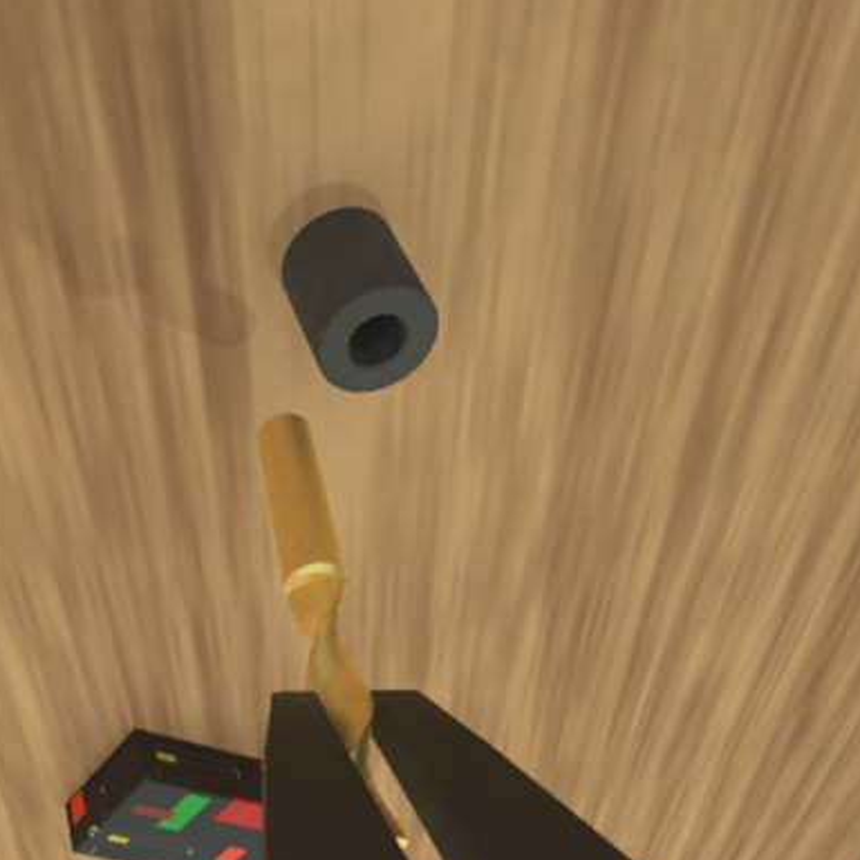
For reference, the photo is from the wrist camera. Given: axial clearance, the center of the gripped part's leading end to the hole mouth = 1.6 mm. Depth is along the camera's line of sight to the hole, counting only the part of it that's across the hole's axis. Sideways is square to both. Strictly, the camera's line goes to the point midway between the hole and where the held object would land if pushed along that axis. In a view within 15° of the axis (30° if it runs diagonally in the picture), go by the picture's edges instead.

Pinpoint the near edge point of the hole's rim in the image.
(369, 320)

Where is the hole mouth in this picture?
(378, 342)

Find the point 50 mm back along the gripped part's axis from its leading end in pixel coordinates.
(327, 642)

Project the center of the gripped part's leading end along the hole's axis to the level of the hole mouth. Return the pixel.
(280, 426)

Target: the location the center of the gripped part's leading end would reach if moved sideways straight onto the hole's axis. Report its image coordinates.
(381, 348)

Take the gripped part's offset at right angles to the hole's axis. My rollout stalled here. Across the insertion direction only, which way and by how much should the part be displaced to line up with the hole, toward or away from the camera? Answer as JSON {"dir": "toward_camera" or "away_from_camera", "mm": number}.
{"dir": "toward_camera", "mm": 7.0}

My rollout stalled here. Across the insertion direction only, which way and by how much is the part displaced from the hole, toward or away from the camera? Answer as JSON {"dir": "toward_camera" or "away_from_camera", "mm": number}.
{"dir": "away_from_camera", "mm": 7.0}

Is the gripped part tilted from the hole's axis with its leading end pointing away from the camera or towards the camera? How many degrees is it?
Away, 3.5°

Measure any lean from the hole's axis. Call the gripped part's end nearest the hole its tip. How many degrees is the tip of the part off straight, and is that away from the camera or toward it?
3.5°, away from the camera

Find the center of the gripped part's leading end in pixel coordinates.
(283, 432)
